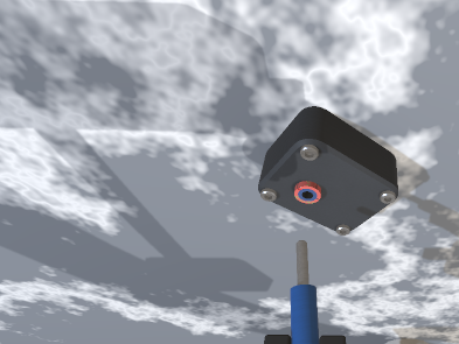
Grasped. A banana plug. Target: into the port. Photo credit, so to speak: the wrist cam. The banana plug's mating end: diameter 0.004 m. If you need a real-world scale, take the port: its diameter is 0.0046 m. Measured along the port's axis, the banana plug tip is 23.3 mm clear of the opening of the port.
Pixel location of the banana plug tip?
(301, 242)
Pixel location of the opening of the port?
(307, 195)
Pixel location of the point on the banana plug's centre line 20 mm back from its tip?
(303, 294)
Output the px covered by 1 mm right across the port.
2.5
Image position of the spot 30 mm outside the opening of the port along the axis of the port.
(299, 258)
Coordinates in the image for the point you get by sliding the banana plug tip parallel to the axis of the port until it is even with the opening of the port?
(307, 193)
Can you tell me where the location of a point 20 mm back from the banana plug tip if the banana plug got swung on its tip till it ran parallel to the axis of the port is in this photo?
(295, 292)
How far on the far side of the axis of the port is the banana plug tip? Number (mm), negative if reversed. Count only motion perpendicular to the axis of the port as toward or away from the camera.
-1
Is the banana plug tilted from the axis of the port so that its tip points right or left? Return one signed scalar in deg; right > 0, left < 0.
-8
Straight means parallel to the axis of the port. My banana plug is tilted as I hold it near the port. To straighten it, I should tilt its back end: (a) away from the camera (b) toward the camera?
b
